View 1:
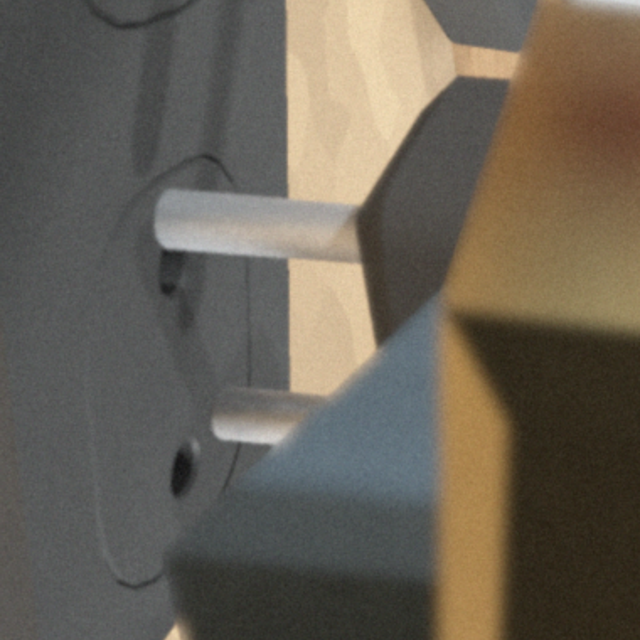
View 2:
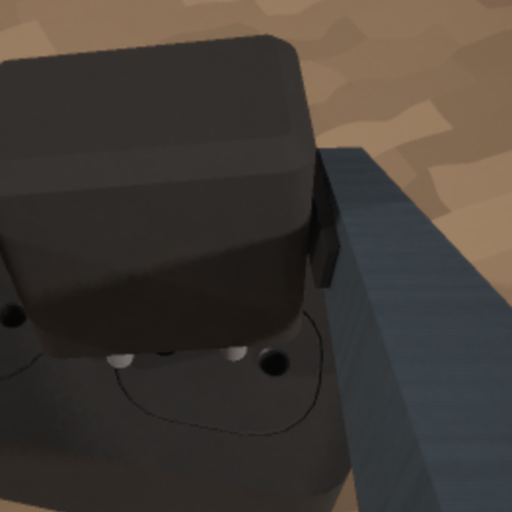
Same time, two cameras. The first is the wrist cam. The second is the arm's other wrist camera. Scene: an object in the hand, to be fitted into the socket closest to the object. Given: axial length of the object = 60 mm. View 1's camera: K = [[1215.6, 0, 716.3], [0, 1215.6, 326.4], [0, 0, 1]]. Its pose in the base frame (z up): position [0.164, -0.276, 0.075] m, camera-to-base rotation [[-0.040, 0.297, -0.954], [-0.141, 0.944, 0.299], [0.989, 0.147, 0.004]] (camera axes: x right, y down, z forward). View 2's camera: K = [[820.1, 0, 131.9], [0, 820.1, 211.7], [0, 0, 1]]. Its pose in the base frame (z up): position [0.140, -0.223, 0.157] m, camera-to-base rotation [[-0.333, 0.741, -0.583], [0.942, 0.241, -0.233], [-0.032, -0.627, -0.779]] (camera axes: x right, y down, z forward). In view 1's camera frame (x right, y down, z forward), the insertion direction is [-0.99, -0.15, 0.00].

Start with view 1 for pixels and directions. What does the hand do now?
Tilt the object's back end 3° toward the bottom of the picture and 4° further from the camera, pivoting on its tip. Turn it 13° clockwise, as seen from its back end. Shift the object 4.2 mm toward the bottom of the picture and 6.3 mm further from the camera. Then push it straight in.
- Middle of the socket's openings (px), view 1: (180, 371)
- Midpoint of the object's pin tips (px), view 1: (193, 320)
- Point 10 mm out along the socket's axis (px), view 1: (299, 388)
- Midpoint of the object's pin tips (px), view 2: (176, 354)
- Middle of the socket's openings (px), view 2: (218, 351)
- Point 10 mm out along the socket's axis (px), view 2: (221, 321)
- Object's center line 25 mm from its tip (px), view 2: (163, 271)
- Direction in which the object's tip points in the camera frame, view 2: [0.12, 0.61, 0.78]
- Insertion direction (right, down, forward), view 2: [0.03, 0.63, 0.78]
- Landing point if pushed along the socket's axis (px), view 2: (176, 362)
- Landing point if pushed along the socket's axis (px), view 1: (156, 315)
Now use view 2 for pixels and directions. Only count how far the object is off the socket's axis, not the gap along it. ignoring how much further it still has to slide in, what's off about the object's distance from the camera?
it's too close
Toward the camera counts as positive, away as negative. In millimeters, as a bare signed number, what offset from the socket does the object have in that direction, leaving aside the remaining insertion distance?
2.7
